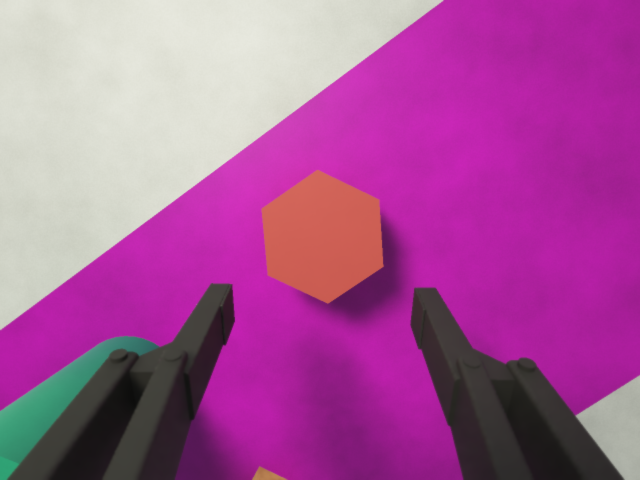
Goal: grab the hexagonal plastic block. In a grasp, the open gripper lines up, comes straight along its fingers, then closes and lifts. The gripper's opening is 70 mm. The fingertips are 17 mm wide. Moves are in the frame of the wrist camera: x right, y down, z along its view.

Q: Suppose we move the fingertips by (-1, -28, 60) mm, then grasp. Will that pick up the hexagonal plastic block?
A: Yes.

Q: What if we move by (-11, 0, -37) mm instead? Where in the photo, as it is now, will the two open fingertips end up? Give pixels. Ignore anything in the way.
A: (173, 320) and (403, 325)

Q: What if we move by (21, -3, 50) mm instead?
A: (294, 282) and (430, 285)

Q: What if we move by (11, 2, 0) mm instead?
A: (262, 307) and (441, 311)

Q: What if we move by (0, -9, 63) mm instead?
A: (257, 268) and (386, 271)
